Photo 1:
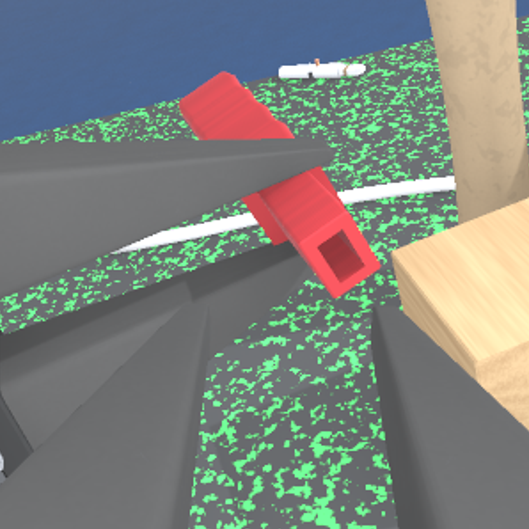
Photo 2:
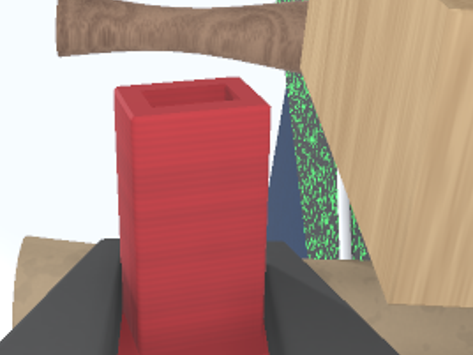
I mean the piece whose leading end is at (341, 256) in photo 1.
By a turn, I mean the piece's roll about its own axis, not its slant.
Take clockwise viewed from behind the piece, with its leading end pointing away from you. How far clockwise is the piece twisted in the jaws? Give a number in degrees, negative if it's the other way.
14.3
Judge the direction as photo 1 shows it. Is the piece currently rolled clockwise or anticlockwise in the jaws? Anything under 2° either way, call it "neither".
Anticlockwise
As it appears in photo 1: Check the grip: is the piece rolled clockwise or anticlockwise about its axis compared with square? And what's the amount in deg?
Anticlockwise, 14.3°
